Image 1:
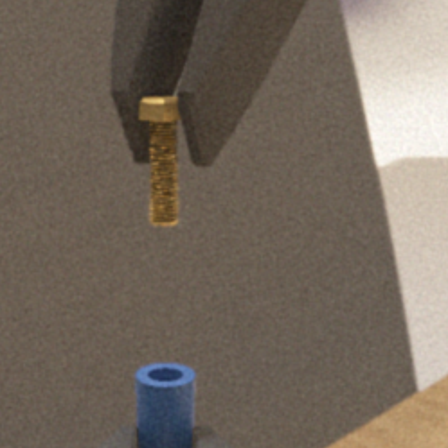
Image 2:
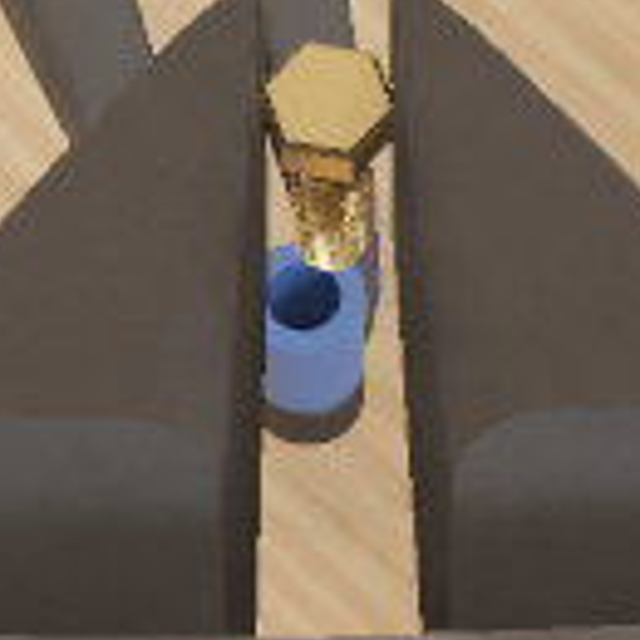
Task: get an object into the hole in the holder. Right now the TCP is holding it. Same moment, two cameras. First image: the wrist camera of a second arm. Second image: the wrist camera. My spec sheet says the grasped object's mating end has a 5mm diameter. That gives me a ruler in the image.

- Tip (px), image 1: (163, 222)
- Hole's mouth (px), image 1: (165, 374)
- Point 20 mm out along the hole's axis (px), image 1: (165, 261)
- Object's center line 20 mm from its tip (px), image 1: (163, 104)
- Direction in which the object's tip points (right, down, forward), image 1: [0.00, 0.95, 0.32]
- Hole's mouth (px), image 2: (303, 296)
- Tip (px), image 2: (331, 240)
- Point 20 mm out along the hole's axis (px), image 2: (298, 188)
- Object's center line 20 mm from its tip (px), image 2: (328, 105)
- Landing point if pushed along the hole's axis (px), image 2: (333, 371)
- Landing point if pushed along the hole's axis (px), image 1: (164, 359)
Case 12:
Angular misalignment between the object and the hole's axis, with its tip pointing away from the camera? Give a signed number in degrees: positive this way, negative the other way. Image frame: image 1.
0
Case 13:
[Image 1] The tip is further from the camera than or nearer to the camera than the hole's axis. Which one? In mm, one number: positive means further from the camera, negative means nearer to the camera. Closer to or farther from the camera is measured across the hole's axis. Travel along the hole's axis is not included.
7.0
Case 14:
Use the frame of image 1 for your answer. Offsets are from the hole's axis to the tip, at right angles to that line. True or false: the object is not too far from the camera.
False
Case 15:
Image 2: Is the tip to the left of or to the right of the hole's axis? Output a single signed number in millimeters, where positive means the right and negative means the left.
2.2
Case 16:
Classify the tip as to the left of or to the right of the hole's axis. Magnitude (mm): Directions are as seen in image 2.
Right, 2.2 mm
